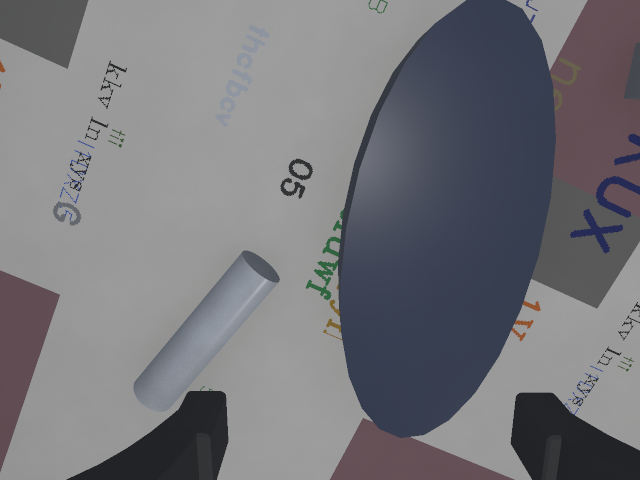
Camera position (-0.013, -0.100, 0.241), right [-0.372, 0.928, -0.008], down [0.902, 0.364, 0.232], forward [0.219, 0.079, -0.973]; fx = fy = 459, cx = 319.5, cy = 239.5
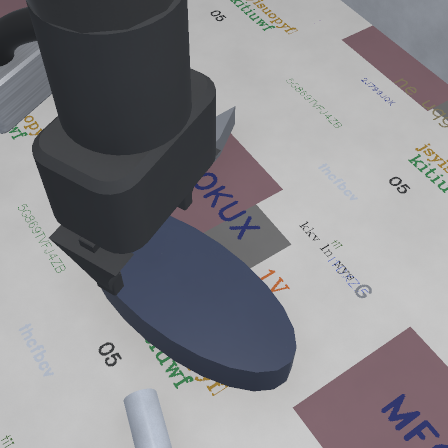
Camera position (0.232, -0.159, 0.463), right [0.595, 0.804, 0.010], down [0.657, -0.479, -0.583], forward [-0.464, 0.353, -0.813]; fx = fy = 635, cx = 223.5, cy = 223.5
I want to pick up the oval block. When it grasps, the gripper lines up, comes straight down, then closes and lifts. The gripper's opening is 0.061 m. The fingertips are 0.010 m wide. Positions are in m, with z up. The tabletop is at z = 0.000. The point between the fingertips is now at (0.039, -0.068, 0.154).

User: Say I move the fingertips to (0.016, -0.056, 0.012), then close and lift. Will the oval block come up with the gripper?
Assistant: No

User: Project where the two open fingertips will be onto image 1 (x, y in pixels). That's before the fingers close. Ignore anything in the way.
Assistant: (322, 218) and (443, 218)

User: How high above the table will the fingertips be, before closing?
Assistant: 0.012 m
